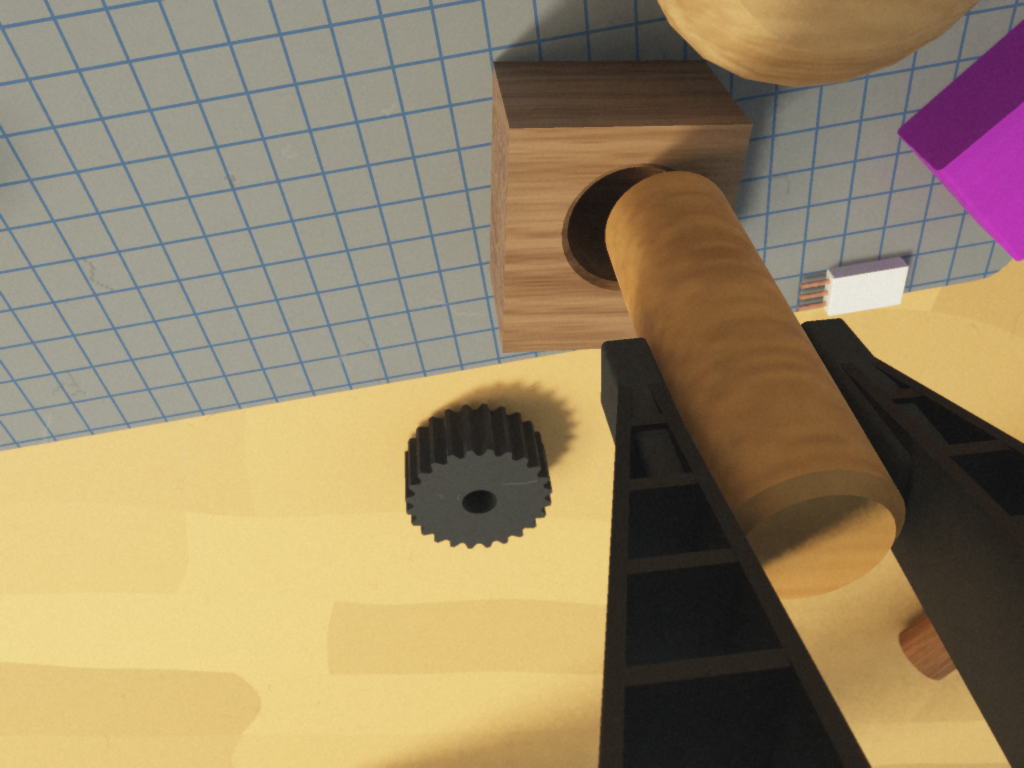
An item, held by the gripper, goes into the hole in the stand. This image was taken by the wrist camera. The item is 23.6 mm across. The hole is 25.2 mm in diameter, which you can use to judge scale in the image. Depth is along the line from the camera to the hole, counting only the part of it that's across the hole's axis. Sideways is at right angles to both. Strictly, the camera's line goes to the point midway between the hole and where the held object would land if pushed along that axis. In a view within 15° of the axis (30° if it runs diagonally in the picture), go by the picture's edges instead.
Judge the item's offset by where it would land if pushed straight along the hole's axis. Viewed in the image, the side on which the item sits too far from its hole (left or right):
Right
